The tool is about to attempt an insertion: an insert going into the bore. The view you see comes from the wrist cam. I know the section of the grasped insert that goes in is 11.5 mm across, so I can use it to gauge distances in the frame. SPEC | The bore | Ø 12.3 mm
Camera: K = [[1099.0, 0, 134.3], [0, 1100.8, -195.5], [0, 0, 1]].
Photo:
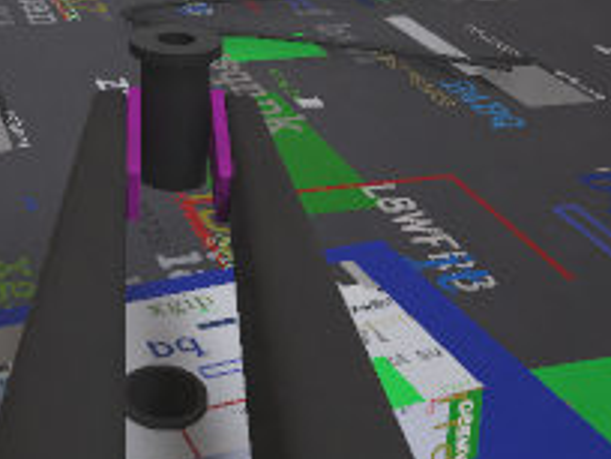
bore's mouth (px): [163, 393]
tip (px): [173, 176]
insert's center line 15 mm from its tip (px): [175, 88]
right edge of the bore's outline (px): [200, 396]
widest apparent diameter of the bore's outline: 75 px
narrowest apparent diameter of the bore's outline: 49 px
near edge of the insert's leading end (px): [172, 191]
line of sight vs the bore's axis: 54 deg
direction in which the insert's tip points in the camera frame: [-0.02, 0.99, 0.10]
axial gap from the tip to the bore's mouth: 35.2 mm
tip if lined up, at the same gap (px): [172, 192]
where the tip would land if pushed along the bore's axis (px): [163, 371]
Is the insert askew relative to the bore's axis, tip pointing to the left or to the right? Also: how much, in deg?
1 deg right
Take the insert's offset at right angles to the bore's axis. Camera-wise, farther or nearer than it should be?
Farther
